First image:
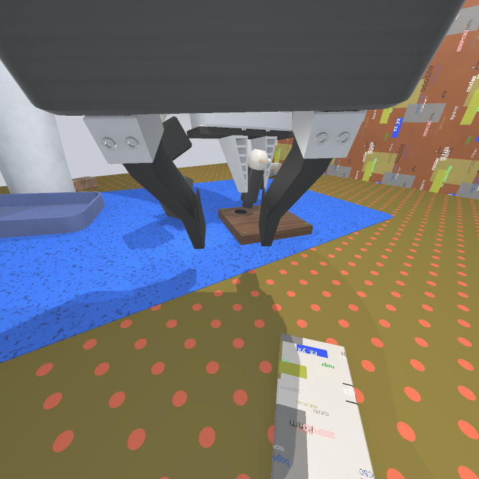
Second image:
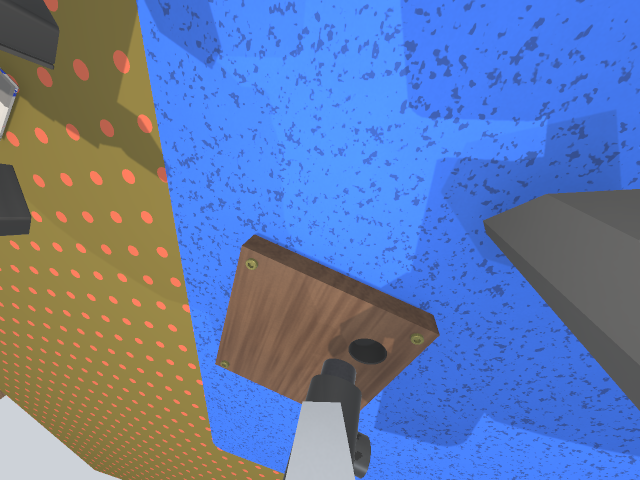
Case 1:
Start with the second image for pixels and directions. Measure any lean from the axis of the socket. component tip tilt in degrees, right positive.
3.7
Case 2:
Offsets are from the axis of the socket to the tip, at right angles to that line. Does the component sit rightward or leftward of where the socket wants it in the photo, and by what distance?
Leftward, 10.1 mm
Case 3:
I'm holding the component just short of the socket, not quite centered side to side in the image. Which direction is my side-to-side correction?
Rightward.
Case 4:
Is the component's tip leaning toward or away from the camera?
It's leaning toward the camera.
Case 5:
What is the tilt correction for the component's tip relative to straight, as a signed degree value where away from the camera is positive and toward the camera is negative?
+9.5°
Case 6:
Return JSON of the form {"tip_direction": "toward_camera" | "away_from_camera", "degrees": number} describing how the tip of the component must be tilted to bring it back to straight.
{"tip_direction": "away_from_camera", "degrees": 9.5}
